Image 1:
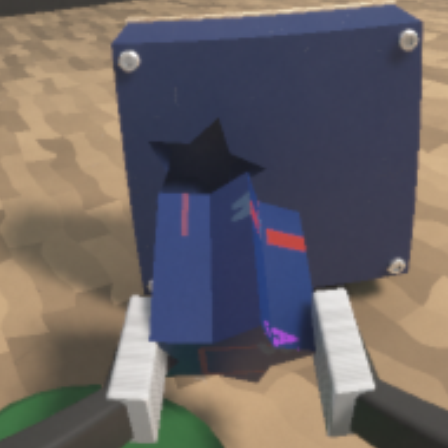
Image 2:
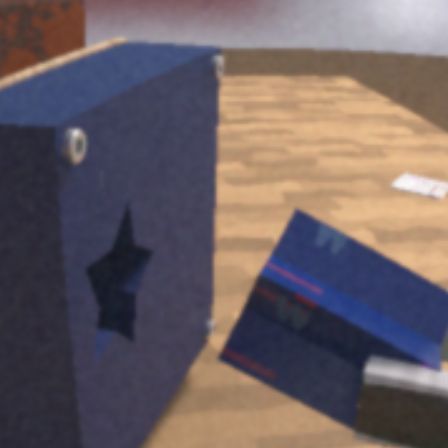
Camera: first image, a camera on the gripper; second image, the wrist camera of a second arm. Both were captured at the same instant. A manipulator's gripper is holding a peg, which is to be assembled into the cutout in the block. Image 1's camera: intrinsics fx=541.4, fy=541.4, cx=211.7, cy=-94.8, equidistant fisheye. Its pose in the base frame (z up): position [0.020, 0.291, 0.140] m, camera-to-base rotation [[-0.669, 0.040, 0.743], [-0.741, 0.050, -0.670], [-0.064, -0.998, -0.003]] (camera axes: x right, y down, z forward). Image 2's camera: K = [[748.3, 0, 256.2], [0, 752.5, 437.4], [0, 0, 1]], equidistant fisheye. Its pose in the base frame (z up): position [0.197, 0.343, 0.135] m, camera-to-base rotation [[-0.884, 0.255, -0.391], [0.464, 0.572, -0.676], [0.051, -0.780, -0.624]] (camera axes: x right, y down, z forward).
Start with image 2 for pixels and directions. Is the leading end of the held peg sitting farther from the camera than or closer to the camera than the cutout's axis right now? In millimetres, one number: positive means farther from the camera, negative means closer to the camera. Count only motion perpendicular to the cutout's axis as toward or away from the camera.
5.5

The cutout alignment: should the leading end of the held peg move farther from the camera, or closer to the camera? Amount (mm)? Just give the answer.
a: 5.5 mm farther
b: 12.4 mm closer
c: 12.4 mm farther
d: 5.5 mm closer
d

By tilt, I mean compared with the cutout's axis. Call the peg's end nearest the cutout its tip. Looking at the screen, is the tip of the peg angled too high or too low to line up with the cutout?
Too high

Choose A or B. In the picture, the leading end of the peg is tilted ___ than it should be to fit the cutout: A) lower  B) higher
B

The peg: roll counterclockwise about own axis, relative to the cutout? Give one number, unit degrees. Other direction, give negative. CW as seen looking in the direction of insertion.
-1

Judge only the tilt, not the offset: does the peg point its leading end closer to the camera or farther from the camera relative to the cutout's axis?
Closer

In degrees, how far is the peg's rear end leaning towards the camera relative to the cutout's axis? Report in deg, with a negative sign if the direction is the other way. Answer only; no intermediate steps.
-11
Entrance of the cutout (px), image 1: x=202, y=172
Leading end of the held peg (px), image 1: x=224, y=217
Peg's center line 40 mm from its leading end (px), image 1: x=229, y=345
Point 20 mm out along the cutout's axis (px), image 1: x=199, y=202
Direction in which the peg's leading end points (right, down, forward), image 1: [-0.02, -0.35, 0.94]
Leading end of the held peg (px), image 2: x=255, y=285
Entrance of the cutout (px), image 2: x=120, y=285
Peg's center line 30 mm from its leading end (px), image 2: x=367, y=345
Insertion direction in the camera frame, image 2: [-0.96, -0.21, 0.18]
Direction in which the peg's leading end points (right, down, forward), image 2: [-0.89, -0.46, -0.06]
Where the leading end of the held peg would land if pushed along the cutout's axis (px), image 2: x=132, y=265
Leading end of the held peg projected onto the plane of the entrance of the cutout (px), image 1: x=224, y=166
